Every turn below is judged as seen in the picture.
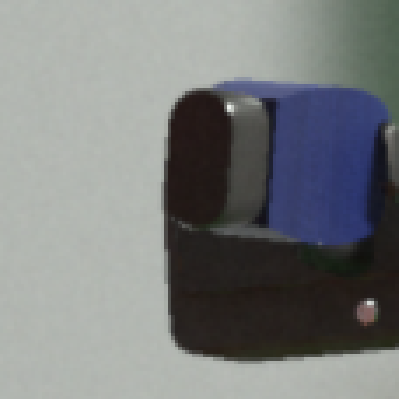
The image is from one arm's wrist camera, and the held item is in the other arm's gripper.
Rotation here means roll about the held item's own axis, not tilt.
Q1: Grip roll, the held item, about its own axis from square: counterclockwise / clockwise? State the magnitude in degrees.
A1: clockwise, 12°
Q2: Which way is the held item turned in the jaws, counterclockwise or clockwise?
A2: clockwise
